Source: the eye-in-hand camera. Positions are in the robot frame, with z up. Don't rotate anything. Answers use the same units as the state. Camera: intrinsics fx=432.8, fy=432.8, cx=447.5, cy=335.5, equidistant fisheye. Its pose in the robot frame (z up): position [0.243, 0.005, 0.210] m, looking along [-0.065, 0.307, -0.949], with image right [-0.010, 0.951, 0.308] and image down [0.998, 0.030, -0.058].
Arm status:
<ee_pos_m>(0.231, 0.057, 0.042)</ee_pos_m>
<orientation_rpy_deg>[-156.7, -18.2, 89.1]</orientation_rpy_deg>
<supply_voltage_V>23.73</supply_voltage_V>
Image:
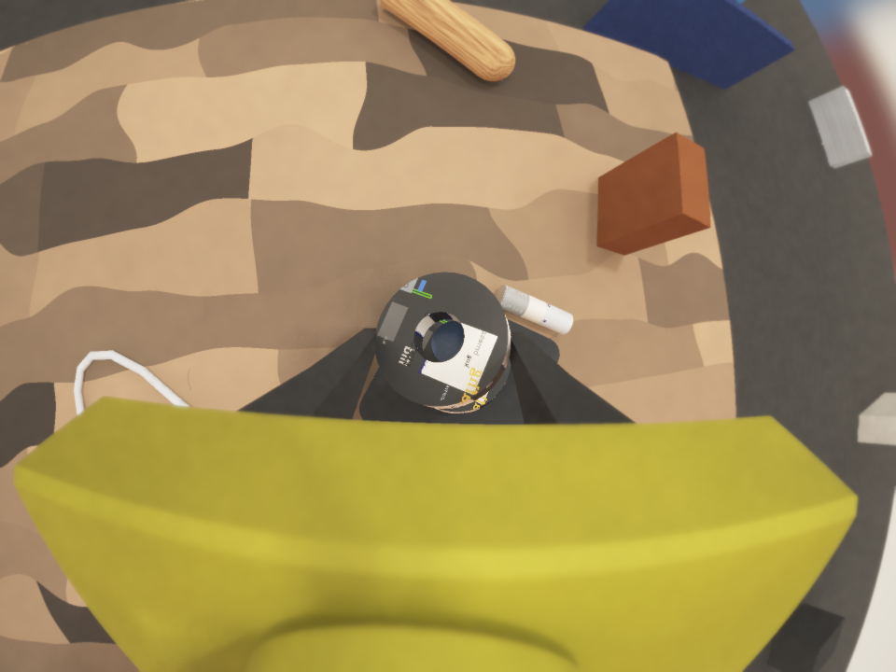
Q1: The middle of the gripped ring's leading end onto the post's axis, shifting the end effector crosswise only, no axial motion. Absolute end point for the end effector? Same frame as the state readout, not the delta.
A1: (0.229, 0.060, 0.043)
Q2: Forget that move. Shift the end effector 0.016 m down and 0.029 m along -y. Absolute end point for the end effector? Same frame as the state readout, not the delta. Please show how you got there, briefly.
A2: Now at (0.231, 0.057, 0.042)
Move by (0.000, -0.029, -0.016)
x: 0.231 + 0.000 = 0.231
y: 0.057 - 0.029 = 0.028
z: 0.042 - 0.016 = 0.026
Answer: (0.231, 0.028, 0.026)
